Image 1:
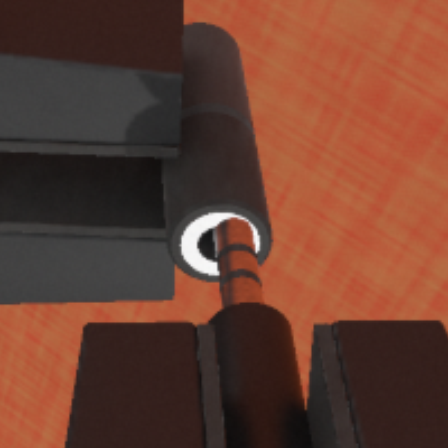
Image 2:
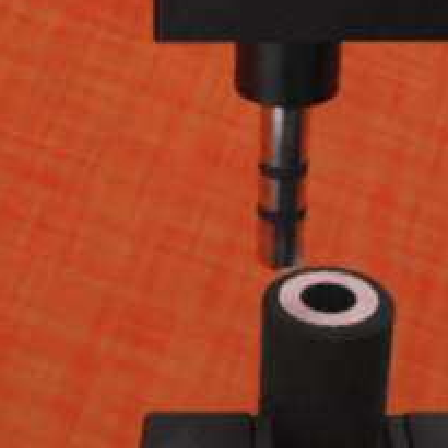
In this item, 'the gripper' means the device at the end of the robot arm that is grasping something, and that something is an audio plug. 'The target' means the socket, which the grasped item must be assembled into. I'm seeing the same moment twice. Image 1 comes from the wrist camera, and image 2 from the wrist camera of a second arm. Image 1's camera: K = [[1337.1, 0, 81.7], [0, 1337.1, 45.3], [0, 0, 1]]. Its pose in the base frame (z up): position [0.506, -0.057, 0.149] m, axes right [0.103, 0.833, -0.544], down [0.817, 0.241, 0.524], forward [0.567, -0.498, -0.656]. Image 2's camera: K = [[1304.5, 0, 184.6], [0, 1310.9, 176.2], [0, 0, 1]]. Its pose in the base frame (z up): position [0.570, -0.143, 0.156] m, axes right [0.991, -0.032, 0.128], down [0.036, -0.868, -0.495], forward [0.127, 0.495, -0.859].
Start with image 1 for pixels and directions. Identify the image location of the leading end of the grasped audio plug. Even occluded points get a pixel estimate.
(232, 229)
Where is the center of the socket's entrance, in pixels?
(220, 244)
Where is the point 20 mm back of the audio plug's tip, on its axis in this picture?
(254, 390)
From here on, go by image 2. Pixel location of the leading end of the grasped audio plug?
(279, 262)
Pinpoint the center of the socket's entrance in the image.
(328, 298)
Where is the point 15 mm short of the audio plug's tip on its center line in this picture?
(287, 73)
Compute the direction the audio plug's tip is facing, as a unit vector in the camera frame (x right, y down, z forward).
[0.00, 0.89, 0.46]
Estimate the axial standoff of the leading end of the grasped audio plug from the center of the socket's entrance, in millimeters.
2.6 mm
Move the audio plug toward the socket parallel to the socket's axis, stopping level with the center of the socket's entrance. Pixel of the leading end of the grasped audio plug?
(278, 292)
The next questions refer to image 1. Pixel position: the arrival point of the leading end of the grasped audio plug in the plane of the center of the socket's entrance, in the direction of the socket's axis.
(230, 212)
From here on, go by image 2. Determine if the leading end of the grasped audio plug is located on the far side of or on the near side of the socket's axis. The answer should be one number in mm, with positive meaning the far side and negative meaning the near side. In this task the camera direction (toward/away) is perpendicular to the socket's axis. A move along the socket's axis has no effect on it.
0.4
